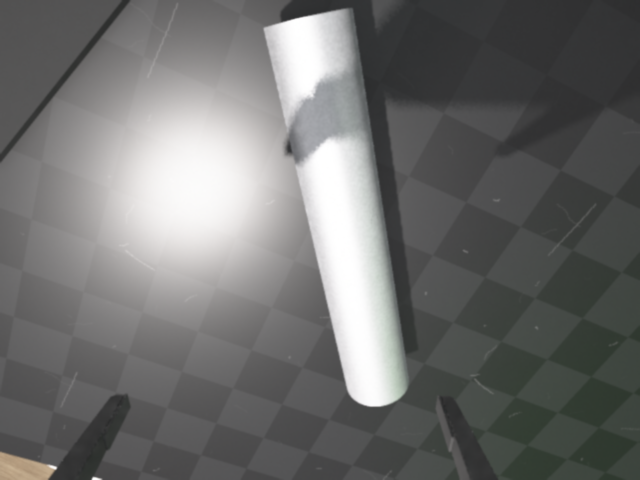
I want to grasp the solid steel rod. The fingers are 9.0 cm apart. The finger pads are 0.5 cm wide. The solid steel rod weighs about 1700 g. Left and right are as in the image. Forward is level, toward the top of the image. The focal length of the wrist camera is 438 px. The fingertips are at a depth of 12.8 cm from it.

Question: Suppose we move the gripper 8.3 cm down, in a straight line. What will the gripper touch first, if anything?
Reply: Nothing
